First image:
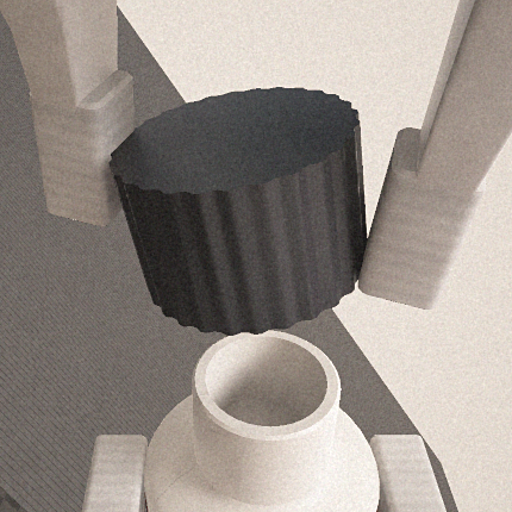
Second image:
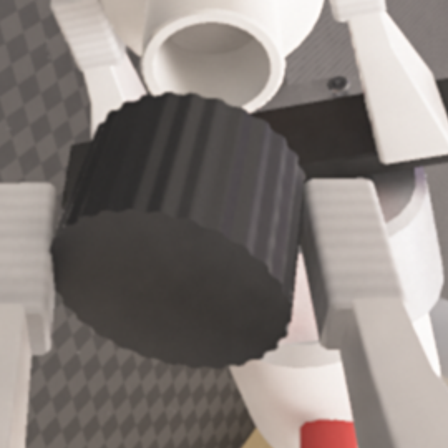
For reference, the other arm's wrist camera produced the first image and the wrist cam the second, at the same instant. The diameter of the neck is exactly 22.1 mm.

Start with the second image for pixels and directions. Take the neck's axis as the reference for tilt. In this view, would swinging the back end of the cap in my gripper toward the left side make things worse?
Yes
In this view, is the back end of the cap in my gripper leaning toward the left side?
Yes
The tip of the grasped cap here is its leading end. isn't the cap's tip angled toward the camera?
yes
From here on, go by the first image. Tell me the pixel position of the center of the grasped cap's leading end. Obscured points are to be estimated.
(255, 260)
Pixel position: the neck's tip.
(265, 377)
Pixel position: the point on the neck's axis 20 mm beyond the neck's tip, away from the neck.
(272, 268)
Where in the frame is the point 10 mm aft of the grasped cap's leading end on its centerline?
(242, 193)
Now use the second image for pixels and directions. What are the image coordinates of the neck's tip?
(211, 68)
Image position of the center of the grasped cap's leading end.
(195, 172)
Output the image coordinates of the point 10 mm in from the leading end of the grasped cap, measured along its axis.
(179, 235)
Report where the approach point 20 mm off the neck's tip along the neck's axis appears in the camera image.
(213, 168)
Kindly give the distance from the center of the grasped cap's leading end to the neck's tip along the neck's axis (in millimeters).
20.8
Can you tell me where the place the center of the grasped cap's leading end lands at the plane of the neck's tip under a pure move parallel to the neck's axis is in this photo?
(196, 68)
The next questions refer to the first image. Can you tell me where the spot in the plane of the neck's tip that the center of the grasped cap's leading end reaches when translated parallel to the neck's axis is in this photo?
(250, 374)
